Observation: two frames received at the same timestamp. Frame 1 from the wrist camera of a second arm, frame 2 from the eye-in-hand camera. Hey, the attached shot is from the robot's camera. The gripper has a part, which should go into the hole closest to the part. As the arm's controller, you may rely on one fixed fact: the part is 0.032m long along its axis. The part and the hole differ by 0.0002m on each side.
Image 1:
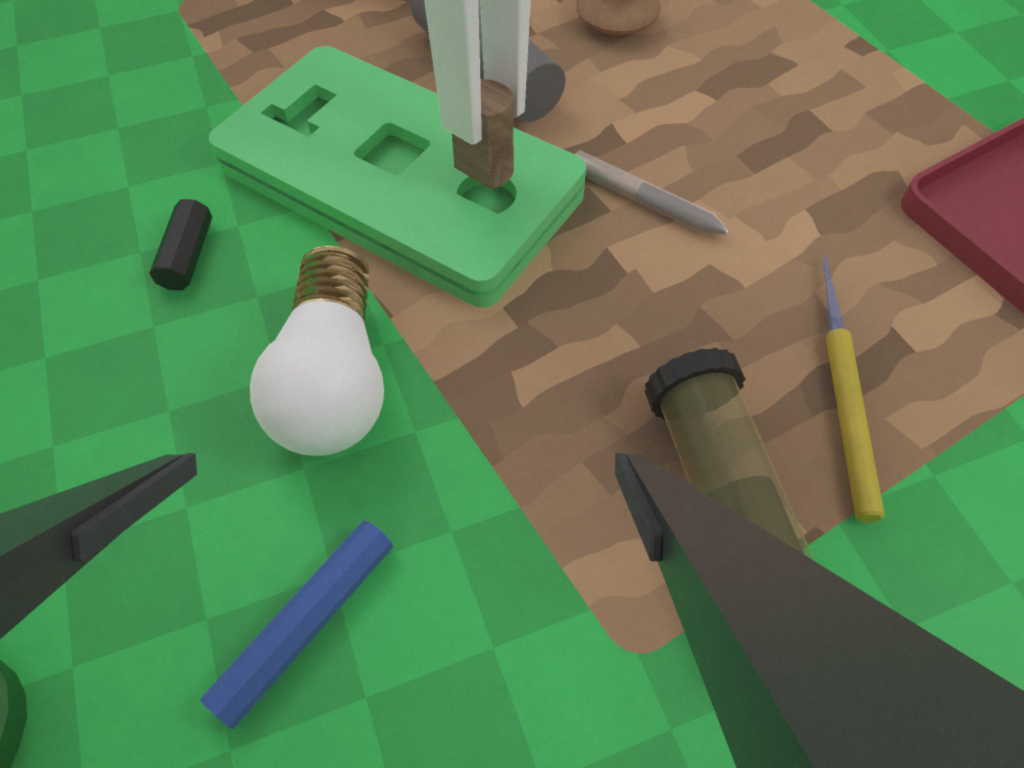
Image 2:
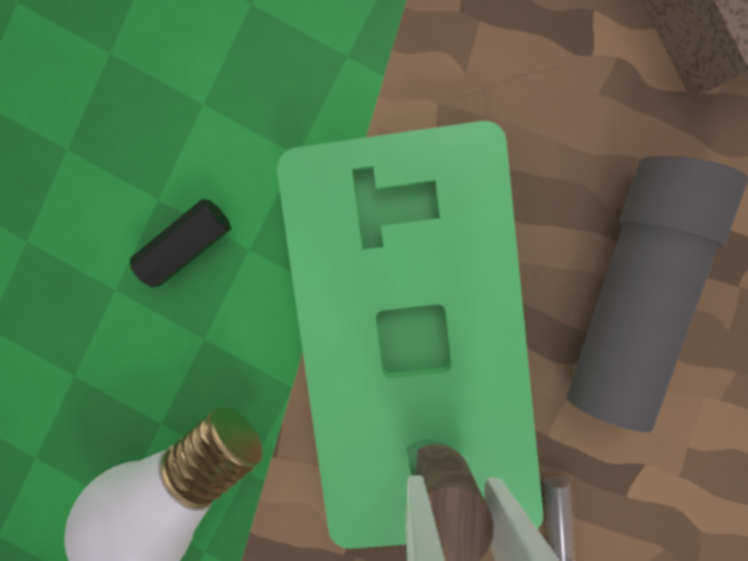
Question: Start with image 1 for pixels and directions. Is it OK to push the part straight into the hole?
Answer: No. Swing the part's rear end 6° closer to the camera, pivoting on its leading end. Twist it 9° counterclockwise, as seen from its rear end. Move the part 0.7 mm right and 3.0 mm closer to the camera. Then push it straight in.
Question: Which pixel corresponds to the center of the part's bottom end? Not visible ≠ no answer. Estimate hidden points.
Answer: (483, 169)
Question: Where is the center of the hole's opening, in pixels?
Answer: (486, 193)
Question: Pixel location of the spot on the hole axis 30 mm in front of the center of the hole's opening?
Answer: (483, 134)
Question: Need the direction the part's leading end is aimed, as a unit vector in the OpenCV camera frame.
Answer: [0.00, 0.61, 0.79]
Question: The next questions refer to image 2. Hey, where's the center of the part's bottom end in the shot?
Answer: (435, 478)
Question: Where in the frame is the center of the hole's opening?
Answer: (429, 471)
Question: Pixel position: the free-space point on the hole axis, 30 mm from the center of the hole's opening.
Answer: (433, 519)
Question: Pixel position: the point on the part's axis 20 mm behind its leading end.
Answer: (444, 507)
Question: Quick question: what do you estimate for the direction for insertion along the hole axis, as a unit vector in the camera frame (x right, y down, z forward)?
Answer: [0.07, -0.11, 0.99]
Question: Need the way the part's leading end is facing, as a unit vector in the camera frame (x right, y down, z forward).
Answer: [-0.01, -0.04, 1.00]
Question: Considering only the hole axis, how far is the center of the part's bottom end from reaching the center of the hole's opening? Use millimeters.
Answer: 9.8 mm
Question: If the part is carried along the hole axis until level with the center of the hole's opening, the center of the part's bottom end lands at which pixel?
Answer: (434, 465)
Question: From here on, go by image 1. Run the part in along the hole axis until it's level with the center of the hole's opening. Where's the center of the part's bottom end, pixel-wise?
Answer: (484, 188)
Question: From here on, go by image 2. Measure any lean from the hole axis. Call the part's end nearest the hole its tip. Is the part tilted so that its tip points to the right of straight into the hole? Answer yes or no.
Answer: no
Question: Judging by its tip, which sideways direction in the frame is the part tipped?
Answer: Left
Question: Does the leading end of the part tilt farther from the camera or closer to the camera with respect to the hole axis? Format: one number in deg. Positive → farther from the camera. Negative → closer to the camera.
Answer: 3
